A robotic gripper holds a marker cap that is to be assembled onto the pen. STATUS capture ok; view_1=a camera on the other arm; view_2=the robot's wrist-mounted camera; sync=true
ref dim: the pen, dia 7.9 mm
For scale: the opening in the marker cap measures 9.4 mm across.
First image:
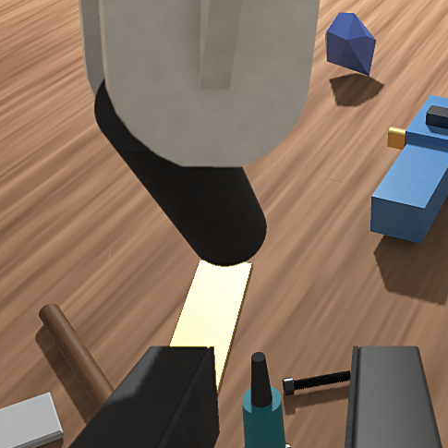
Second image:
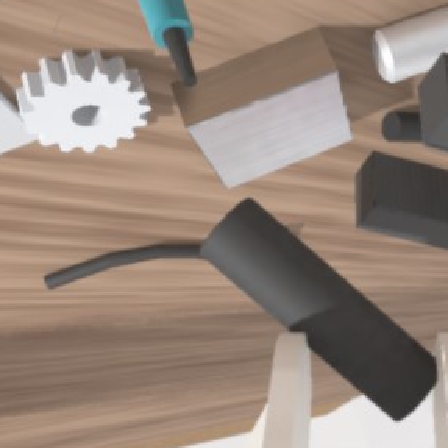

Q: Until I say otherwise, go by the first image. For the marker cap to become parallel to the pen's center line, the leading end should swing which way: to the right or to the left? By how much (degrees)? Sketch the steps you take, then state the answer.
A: Leading end at (228,230)
20 mm back along its center line: (197,178)
If it were straight, that would be at (217,115)
The difference has a component of 24.0 px to the left
At about 7.5 px/mm, that's 24.0 / 7.5 = 3.2 mm
Its rear end leans asin(3.2 / 20) = 9° that way, so its leading end points to the right
=> 9 degrees left
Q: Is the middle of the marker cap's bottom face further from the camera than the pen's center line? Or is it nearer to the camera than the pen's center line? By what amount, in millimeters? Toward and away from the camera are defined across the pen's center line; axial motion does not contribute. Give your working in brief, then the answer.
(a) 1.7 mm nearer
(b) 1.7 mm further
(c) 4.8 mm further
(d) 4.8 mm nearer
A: The first image: leading end at (228,230), pen at (258,356)
The second image: leading end at (224,225), pen at (190,82)
Let g be the gap along the axis, d the offset away from the first image's camera, and s the offset to the right in the first image
s ≈ -3.0 mm
In the first image it looks 19.8 mm out along the axis: 0.71 g + 0.71 d + 0.01 s = 19.8
In the second image it looks -2.3 mm across the axis (right is positive): -0.98 d + 0.21 s = -2.3
Solving: g = 26.2 mm, d = 1.7 mm
=> b
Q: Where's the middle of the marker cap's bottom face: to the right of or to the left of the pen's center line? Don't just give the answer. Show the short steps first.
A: Leading end at (228,230), pen at (258,356)
Gap along the axis ≈ 26.3 mm
Pushed straight on, it lands at (240,351)
Its miss has a component of 17.7 px to the left
Scale that way ≈ 5.83 px/mm
Offset = 17.7 / 5.83 = 3.0 mm
=> left
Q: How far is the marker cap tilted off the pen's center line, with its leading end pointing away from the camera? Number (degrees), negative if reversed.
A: 33
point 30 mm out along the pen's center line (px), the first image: (247,215)
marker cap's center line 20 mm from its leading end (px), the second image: (320,307)
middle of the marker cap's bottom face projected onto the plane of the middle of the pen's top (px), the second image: (180,96)
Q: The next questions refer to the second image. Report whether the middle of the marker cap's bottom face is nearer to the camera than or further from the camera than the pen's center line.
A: further
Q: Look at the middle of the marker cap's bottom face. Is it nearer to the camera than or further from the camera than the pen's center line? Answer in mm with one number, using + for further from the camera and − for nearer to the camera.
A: 2.6
